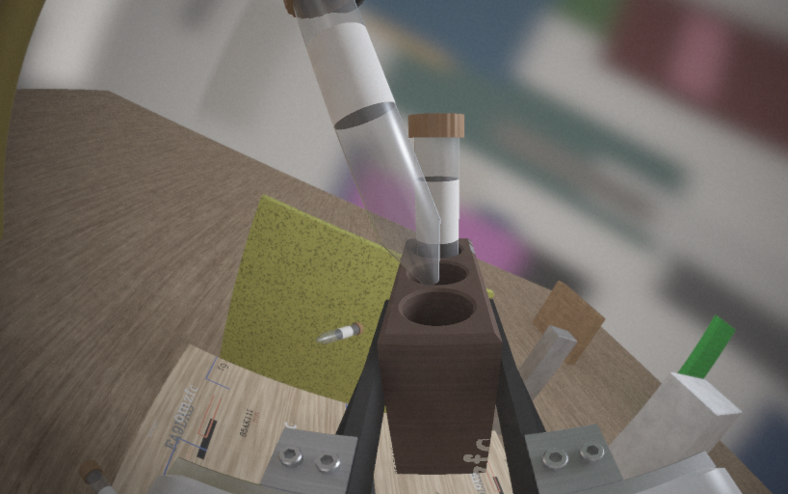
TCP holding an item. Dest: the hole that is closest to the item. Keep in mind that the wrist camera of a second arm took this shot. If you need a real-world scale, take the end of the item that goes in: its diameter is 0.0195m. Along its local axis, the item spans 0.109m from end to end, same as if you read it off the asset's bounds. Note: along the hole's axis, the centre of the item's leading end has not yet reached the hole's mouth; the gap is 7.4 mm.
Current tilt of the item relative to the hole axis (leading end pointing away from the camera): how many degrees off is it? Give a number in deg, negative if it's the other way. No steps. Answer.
-6

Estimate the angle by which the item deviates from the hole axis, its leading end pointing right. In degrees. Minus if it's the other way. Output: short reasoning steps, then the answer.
Leading end at [431, 282]
50 mm back along its center line: [369, 128]
If it were straight, that would be at [429, 114]
The difference has a component of 61.4 px left
At about 3.5 px/mm, that's 61.4 / 3.5 = 17.5 mm
Its tail end leans asin(17.5 / 50) = 20° that way, so its leading end points right
Final answer: +20

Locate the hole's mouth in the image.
[437, 305]

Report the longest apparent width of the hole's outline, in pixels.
72 px

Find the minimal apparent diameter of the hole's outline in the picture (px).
35 px

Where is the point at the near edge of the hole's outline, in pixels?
[438, 324]

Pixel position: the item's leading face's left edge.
[424, 285]

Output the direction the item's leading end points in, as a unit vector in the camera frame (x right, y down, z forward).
[0.36, 0.92, 0.16]

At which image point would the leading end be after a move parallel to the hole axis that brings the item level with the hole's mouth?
[432, 304]

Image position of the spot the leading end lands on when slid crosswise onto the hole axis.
[437, 283]
